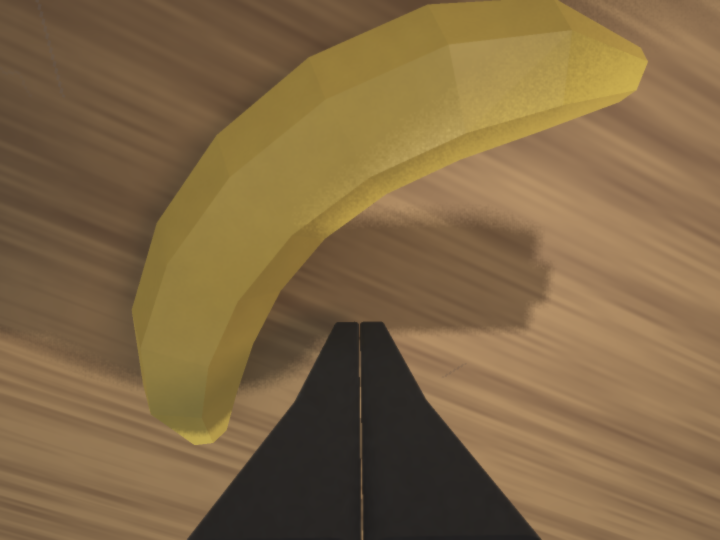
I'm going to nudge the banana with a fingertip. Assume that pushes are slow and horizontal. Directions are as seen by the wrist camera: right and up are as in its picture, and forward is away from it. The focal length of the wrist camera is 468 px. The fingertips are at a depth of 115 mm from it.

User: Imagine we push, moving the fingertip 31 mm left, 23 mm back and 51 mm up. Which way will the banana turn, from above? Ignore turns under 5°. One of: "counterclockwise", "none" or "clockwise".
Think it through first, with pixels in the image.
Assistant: The push goes from (359, 332) to (199, 90).
In the image, it goes mostly up.
The center of mass is at (302, 215).
The push's line passes left of the center of mass.
Pushing up, left of the center of mass, turns it clockwise.
Answer: clockwise
